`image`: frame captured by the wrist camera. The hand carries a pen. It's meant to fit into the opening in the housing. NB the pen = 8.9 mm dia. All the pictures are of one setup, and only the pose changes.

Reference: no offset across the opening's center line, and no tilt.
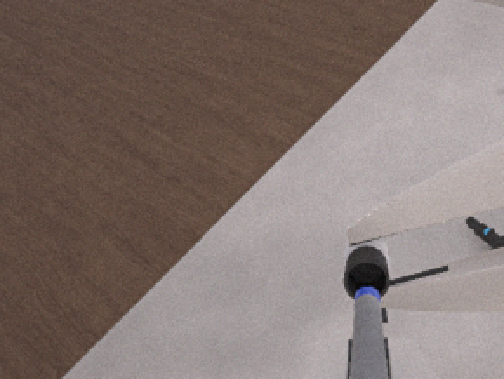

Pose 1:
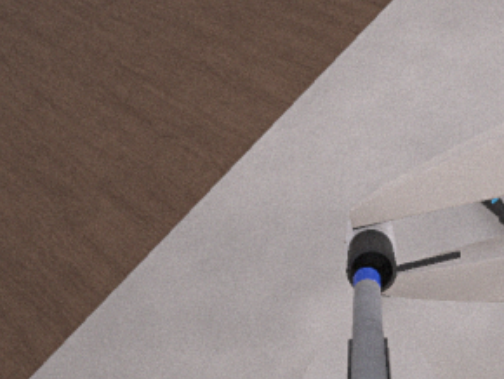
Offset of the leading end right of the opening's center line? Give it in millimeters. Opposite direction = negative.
-2

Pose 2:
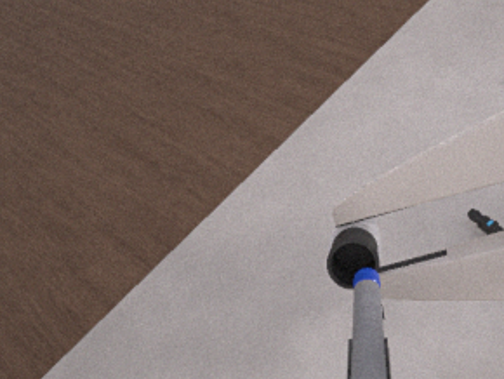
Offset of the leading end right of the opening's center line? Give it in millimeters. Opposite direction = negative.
5

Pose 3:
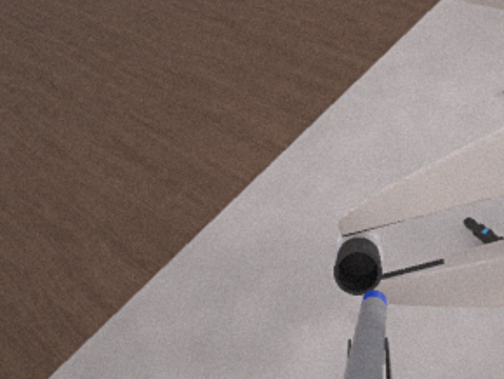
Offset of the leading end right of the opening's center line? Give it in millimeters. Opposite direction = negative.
6

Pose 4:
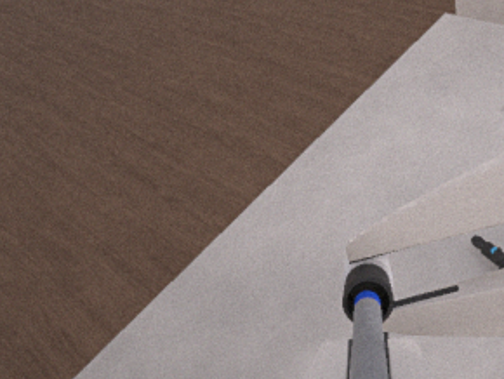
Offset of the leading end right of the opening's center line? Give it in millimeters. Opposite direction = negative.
0

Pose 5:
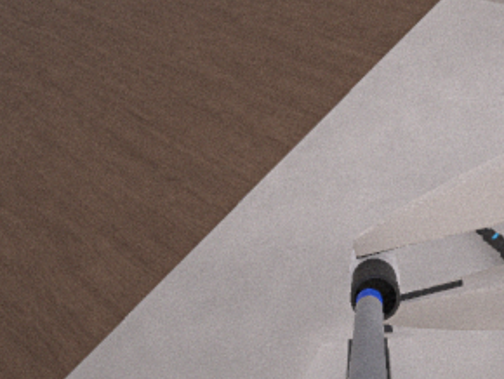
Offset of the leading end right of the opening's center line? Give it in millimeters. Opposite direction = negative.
-2
